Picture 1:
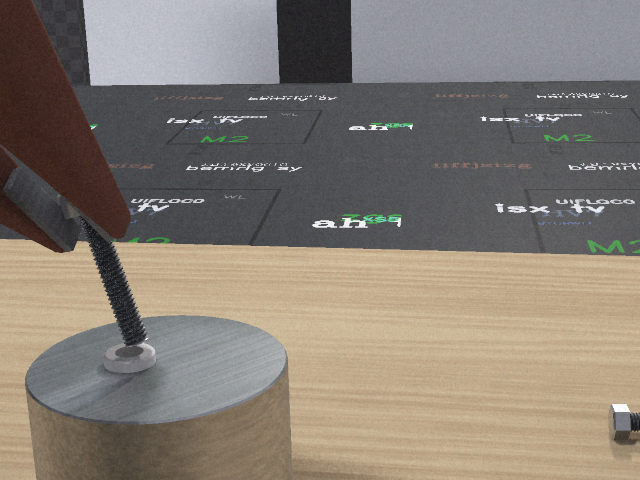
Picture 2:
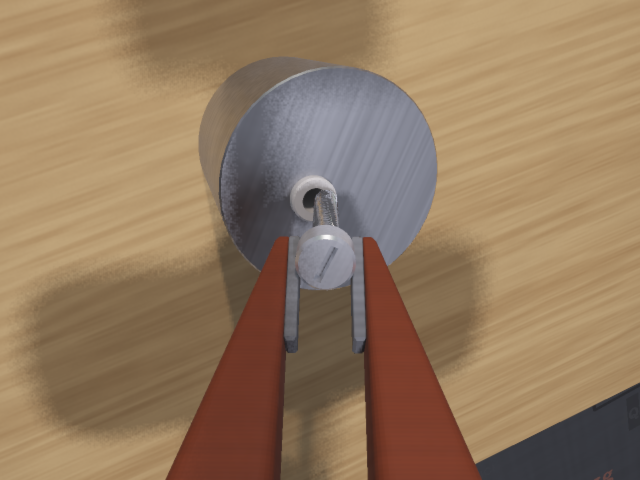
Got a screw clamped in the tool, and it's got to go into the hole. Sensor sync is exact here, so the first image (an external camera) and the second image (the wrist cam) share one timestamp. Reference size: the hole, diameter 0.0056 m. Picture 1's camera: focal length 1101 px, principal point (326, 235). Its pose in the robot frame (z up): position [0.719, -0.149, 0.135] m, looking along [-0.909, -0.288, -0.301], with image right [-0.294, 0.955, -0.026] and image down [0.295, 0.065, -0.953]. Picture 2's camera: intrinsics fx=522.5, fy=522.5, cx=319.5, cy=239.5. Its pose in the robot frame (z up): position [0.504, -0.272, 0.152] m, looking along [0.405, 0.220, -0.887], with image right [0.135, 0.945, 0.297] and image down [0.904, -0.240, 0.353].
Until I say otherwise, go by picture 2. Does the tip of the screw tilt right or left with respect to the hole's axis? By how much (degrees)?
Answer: Right, 18 degrees
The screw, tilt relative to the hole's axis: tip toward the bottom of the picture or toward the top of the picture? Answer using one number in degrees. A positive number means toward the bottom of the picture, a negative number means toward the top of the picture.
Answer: 0
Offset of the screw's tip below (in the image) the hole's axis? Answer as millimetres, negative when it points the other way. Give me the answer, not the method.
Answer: -0.5
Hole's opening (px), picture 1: (129, 351)
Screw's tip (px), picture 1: (137, 343)
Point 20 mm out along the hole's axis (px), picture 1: (120, 254)
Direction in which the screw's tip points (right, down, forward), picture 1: [0.31, 0.94, 0.16]
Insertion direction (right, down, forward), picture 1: [0.03, 0.95, 0.30]
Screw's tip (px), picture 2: (325, 200)
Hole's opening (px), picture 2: (315, 200)
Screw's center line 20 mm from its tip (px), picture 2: (325, 235)
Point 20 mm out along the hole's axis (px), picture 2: (347, 232)
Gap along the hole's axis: 1.9 mm
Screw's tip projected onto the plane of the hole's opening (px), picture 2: (323, 198)
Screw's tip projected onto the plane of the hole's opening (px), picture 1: (138, 352)
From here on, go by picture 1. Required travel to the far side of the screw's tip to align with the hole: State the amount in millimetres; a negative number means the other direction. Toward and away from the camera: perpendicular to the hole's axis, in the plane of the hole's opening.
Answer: +0.7
